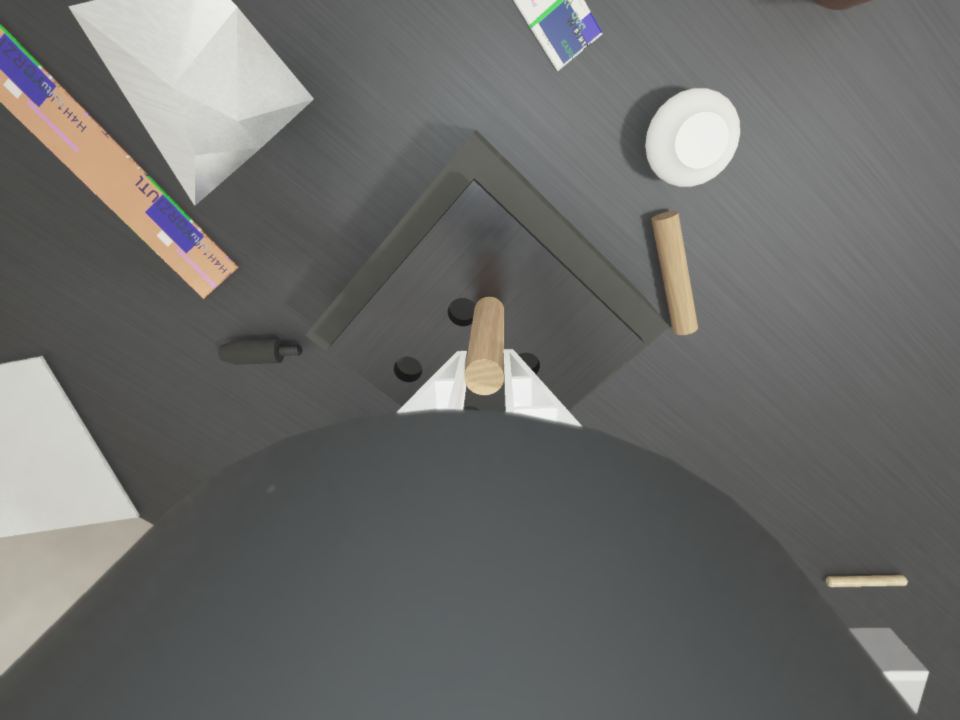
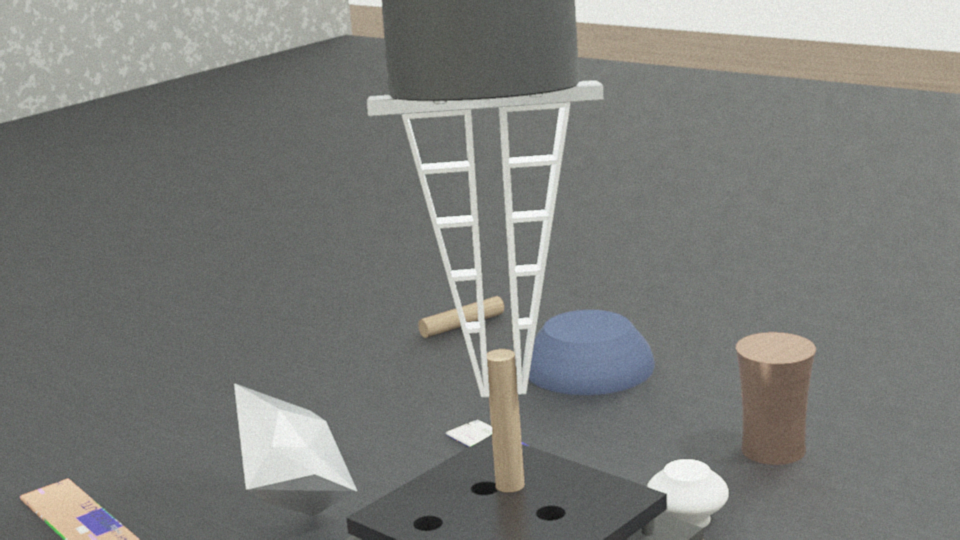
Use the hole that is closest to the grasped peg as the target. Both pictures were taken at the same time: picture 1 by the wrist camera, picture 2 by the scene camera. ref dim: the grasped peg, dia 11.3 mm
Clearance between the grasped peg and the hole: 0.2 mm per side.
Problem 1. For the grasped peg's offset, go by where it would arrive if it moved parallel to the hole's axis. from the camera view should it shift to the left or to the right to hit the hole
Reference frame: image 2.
to the left

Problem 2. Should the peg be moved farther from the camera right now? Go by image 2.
No
